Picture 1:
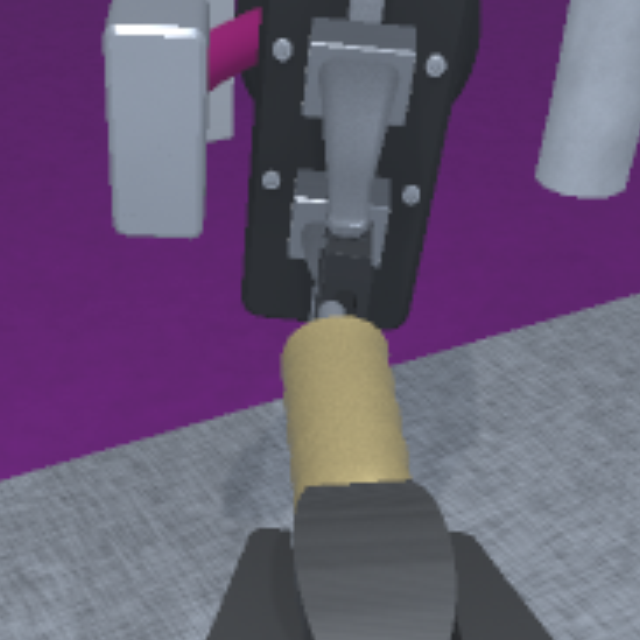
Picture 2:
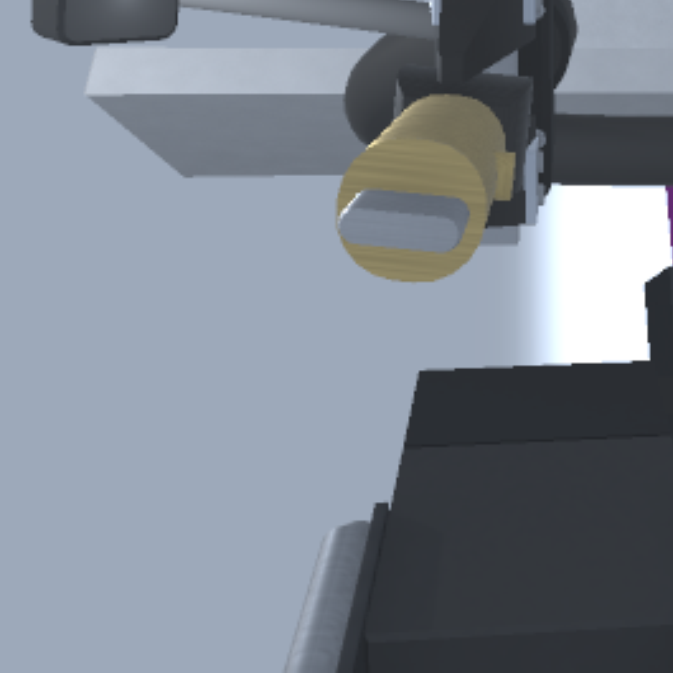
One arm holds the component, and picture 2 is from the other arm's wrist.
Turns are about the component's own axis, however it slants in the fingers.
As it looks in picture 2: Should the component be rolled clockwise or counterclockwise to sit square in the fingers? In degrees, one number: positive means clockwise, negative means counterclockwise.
-6.6

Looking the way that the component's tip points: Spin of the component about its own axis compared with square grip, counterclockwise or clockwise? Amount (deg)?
Counterclockwise, 6.6°
